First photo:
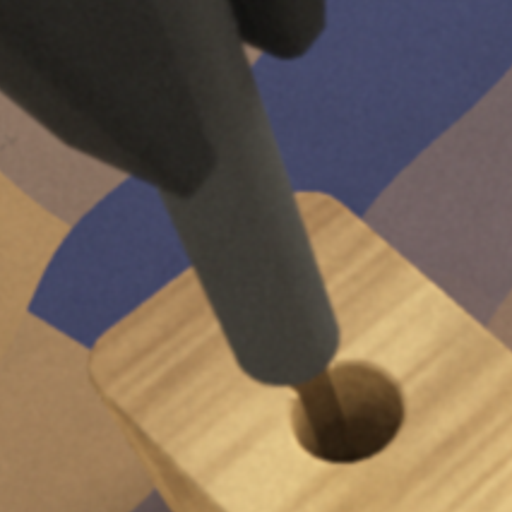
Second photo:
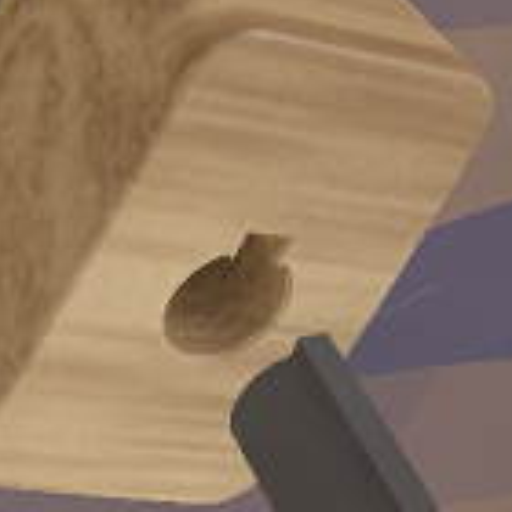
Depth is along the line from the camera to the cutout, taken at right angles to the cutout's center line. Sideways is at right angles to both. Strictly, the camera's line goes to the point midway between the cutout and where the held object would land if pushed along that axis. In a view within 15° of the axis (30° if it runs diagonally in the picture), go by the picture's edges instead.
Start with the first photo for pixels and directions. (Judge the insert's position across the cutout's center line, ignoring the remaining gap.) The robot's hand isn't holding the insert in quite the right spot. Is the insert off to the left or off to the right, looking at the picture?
It's off to the left.

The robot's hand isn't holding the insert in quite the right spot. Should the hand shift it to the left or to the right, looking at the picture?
It should shift it to the right.

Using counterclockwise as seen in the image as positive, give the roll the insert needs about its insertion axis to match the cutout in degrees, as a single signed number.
-17

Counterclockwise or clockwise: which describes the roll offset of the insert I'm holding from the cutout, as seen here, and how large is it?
Counterclockwise, 17°.
